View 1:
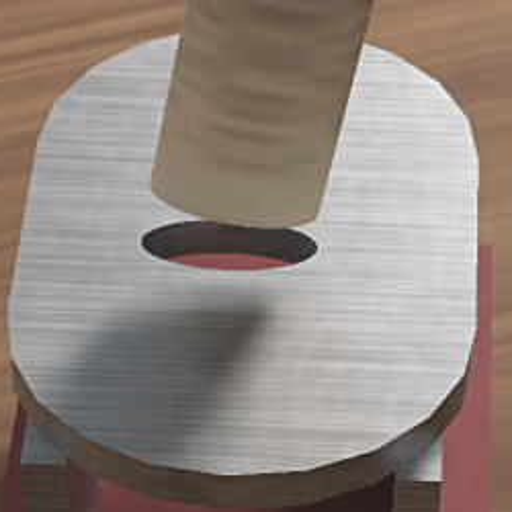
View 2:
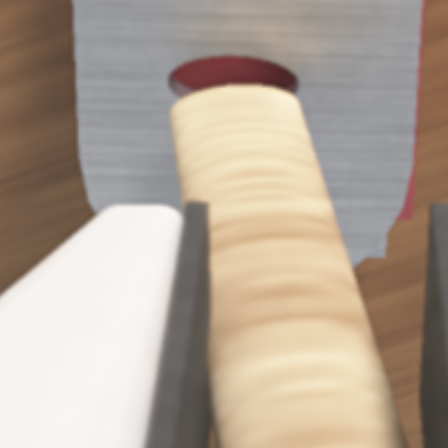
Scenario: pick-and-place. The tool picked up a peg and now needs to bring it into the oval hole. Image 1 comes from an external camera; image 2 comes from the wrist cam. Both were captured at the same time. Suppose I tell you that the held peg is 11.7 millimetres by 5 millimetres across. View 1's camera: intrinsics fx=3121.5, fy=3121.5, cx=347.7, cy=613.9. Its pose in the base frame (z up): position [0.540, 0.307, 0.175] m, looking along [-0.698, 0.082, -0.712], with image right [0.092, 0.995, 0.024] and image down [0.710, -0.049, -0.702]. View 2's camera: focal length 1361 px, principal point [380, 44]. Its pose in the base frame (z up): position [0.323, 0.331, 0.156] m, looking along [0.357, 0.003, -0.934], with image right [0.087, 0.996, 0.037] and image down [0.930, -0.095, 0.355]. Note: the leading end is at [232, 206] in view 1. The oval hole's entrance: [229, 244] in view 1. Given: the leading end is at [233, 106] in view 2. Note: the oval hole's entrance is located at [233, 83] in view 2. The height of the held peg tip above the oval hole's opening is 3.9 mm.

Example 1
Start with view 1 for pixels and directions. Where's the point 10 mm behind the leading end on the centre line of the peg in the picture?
[257, 97]
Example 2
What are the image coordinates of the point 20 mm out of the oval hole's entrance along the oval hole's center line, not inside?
[228, 1]
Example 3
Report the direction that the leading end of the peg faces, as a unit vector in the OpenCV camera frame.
[-0.19, 0.62, 0.76]
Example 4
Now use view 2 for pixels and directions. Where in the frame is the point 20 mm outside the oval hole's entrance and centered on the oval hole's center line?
[217, 179]
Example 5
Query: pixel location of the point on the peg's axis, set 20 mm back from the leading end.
[262, 229]
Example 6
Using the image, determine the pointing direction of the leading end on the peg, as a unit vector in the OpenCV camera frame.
[-0.21, -0.44, 0.88]
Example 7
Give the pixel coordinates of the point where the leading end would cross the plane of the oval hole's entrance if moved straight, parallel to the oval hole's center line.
[236, 90]
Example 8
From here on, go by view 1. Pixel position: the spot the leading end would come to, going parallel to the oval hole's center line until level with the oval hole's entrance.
[232, 251]
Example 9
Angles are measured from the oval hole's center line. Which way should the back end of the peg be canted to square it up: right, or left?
It should be canted left.
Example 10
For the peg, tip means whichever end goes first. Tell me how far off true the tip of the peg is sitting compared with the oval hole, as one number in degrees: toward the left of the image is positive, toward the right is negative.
10°
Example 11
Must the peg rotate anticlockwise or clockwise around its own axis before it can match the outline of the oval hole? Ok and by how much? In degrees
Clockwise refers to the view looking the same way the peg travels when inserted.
1° clockwise
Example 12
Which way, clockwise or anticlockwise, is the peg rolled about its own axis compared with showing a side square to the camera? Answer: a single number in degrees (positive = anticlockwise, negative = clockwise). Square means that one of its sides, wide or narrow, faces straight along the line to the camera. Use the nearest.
+6
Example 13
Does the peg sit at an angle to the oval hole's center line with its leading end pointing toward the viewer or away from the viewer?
Away
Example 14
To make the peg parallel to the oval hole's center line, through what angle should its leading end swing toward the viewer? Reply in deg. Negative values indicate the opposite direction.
+6
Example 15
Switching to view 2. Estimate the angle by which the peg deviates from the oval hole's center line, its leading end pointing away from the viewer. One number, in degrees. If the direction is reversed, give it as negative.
-4
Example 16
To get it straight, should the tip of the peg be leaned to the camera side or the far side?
Lean it 4° to the far side.
